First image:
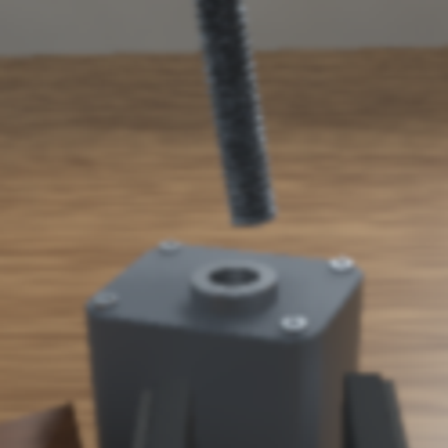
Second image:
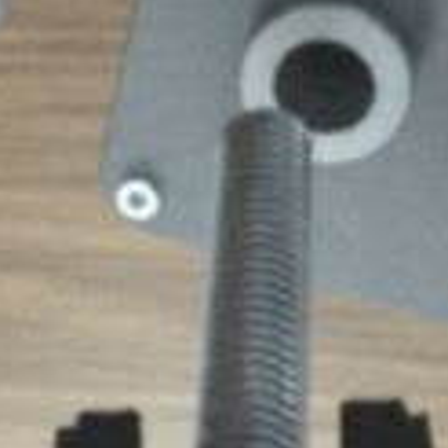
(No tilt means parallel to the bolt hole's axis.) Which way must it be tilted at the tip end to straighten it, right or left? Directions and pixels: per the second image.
right

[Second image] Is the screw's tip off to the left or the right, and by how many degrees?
The left, 9°

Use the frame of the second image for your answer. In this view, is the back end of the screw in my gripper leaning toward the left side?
No

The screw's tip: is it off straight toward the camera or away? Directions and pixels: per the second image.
Away, by 2°.

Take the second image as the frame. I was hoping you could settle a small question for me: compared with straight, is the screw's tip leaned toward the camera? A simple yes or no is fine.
No

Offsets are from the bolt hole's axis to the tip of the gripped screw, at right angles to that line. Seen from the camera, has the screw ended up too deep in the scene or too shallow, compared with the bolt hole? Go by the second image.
Too deep

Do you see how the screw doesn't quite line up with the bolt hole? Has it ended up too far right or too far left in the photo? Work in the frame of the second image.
It's ended up too far left.

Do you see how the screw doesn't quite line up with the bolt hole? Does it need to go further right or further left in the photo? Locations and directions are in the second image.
It needs to go further right.
